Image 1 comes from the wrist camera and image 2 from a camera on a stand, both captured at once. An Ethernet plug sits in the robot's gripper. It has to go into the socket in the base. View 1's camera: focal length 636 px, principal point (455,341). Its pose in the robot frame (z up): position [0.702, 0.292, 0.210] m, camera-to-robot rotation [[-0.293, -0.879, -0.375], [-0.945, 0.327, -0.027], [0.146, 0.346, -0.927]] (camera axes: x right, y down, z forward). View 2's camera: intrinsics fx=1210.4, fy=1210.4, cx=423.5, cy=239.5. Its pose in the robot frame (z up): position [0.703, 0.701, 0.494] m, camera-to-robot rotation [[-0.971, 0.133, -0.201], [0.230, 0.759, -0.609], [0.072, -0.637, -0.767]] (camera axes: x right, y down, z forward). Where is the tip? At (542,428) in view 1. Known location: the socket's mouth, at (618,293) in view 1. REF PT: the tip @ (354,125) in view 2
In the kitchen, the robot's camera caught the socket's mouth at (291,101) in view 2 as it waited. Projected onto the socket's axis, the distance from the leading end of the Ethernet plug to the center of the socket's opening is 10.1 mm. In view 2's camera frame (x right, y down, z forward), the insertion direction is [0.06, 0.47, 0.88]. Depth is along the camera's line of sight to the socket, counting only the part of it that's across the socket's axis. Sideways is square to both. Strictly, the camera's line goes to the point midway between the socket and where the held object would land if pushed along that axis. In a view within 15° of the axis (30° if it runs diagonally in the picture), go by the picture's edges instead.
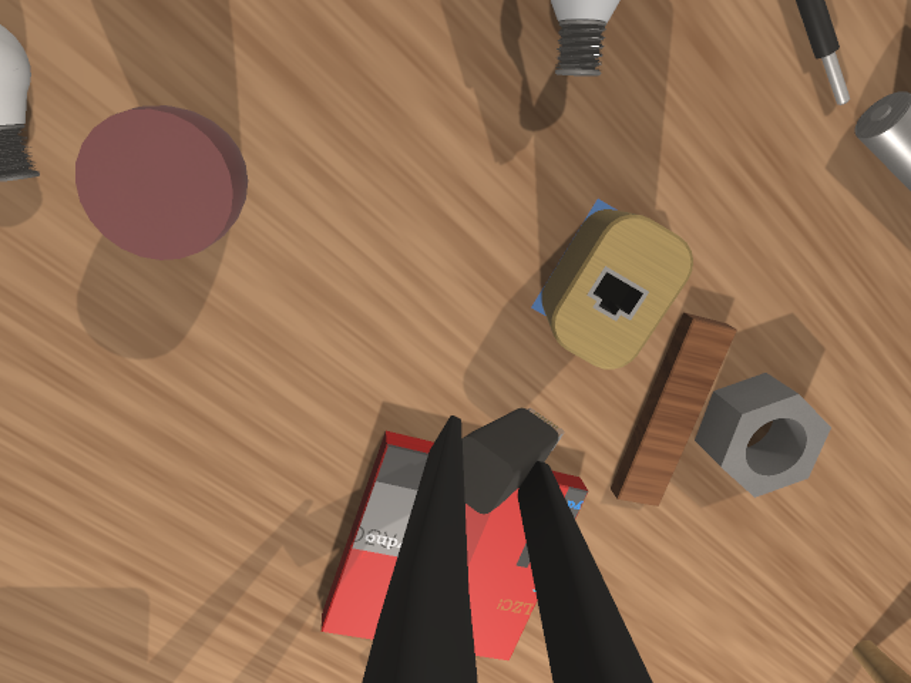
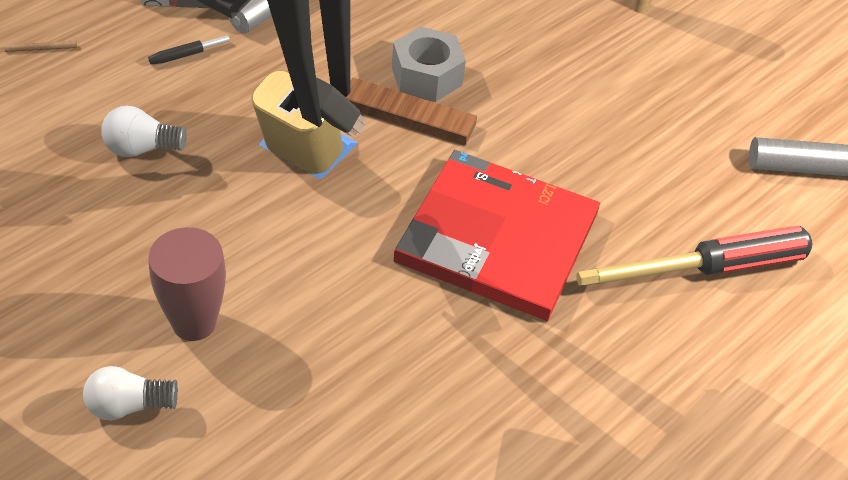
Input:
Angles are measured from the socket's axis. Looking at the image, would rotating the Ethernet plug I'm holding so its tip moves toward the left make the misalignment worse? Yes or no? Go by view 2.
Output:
No
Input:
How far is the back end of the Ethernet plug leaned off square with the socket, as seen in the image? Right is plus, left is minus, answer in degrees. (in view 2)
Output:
-15.5°
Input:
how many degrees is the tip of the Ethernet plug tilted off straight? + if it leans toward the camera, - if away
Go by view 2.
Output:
-14.1°
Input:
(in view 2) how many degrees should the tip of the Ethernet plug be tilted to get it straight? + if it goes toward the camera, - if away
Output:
+14.1°
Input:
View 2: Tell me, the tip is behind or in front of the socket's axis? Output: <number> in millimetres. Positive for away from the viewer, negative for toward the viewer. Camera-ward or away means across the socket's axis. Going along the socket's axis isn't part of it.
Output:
-31.2
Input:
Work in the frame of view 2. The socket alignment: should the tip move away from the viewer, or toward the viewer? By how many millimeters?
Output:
Away, 31.2 mm
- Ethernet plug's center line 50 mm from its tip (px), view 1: (485,468)
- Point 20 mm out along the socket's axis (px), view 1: (632,306)
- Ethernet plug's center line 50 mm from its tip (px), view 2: (321,97)
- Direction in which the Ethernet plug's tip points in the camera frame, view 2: [0.26, 0.18, 0.95]
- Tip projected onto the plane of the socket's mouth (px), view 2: (357,136)
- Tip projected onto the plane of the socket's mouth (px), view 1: (539,416)
